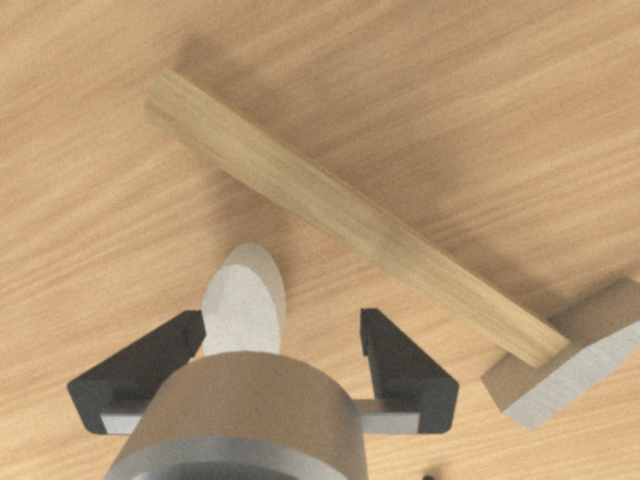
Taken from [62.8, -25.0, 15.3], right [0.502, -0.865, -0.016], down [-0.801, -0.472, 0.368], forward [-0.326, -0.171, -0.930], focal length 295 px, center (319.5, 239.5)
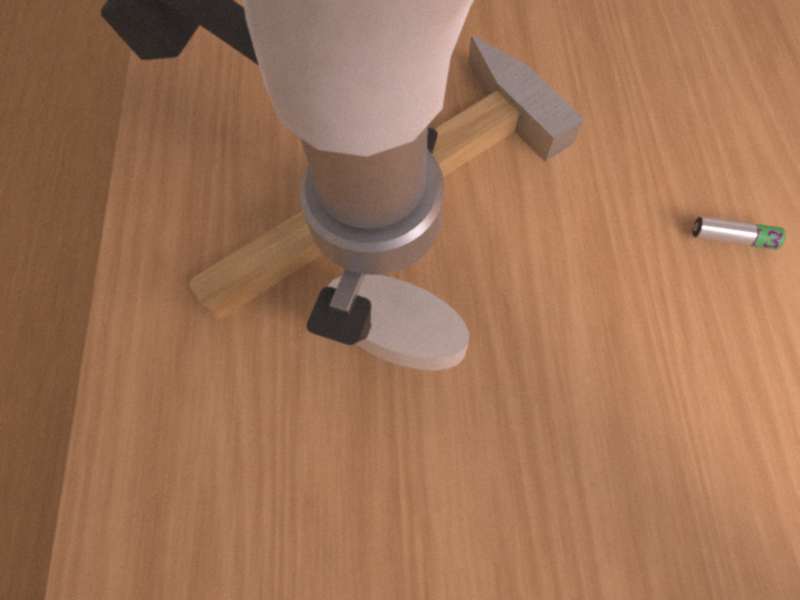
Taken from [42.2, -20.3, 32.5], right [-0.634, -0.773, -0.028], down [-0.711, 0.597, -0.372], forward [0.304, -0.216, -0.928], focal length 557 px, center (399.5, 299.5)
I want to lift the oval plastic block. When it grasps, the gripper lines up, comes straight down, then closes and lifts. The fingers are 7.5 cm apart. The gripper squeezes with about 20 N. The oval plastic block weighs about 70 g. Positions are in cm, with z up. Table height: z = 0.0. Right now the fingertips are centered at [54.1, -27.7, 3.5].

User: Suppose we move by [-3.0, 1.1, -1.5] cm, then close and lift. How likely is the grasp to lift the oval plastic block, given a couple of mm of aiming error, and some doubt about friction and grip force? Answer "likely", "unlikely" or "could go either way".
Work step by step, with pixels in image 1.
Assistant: Open fingertips: [176, 334] and [310, 333]
Their height above the table: 2.0 cm
Way in: clear.
The fingers overlap it by 0.7 cm from their tips.
Width at the pads: 4.1 cm
Once gripped, the pads press on it head-on.
Weight: about 70 g
Center of mass: [246, 322], 0.3 cm horizontally from the middle of where it's gripped
The pads can hold that.
Answer: likely
